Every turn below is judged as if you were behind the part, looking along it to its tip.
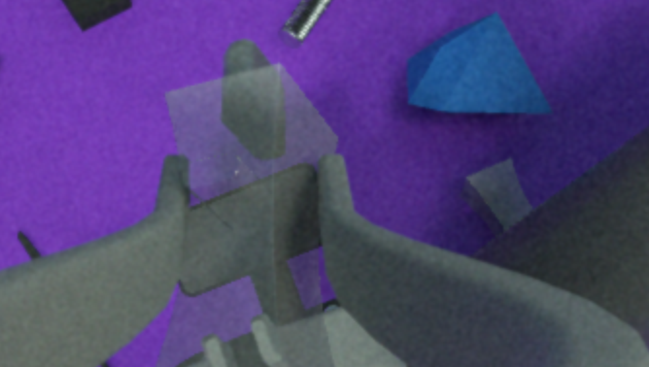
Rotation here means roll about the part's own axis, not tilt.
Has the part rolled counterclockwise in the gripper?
yes
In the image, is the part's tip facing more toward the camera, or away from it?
away
